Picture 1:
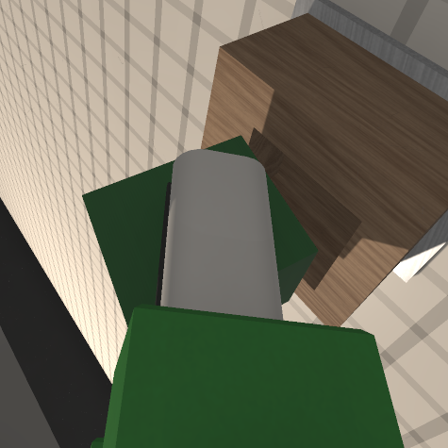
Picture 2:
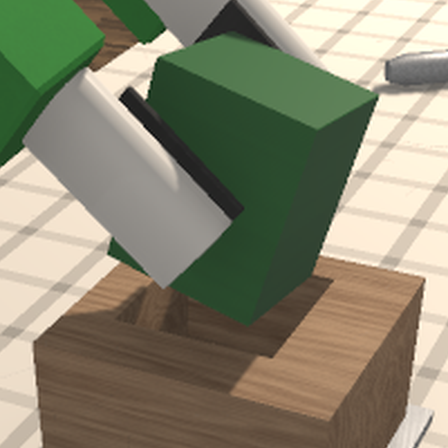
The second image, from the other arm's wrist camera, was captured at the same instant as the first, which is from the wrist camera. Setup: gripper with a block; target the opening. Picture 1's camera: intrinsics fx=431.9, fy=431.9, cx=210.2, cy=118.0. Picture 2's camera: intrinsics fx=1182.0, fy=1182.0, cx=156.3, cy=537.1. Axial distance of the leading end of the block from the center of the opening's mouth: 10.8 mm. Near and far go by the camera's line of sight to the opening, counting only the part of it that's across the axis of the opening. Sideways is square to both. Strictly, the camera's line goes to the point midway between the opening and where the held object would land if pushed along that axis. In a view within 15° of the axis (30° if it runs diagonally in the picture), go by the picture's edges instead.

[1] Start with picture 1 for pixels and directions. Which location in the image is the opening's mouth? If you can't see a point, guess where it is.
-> [284, 211]

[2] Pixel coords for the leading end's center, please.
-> [266, 220]

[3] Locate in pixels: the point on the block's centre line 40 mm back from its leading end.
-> [119, 287]

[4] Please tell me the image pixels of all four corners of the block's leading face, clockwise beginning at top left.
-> [241, 134], [319, 250], [289, 300], [230, 200]

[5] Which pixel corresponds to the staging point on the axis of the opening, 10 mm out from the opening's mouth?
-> [260, 229]

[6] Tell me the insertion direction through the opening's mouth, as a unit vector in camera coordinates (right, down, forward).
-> [0.75, -0.37, 0.54]

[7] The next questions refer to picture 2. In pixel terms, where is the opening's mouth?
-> [226, 299]

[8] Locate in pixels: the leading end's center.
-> [212, 266]

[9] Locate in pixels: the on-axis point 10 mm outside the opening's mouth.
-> [227, 258]

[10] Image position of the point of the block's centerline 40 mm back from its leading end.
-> [271, 81]

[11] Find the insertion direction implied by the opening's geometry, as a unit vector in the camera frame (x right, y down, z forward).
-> [0.02, 0.76, 0.65]

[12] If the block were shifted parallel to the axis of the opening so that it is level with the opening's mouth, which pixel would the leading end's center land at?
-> [211, 311]

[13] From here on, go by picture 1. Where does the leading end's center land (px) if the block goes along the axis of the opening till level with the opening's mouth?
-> [292, 200]

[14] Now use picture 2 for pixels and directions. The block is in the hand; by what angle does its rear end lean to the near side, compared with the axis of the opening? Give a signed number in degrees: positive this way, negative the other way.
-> -1.6

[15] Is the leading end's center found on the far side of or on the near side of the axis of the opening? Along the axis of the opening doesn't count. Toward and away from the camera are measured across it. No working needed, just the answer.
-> Near side

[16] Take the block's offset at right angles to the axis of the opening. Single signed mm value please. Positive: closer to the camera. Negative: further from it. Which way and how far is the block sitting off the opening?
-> 5.3

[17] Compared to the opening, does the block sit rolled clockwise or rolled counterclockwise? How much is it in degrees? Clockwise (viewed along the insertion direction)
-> Clockwise, 2.4°

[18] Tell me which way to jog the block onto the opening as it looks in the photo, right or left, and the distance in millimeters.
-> Right, 3.3 millimeters

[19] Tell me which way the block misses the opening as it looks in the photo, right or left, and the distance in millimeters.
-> Left, 3.3 millimeters

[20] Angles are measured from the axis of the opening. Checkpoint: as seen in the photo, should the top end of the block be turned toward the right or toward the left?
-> left

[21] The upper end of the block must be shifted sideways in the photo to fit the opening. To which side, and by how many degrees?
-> Left, 15.5°

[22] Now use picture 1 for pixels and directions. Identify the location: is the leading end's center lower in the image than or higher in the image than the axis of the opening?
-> Higher

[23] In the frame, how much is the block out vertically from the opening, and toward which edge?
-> 1.0 mm, toward the top edge

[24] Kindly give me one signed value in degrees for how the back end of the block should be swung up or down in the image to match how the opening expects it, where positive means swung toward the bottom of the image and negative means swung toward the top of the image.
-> +10.6°

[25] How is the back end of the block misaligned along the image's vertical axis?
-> Tilted up
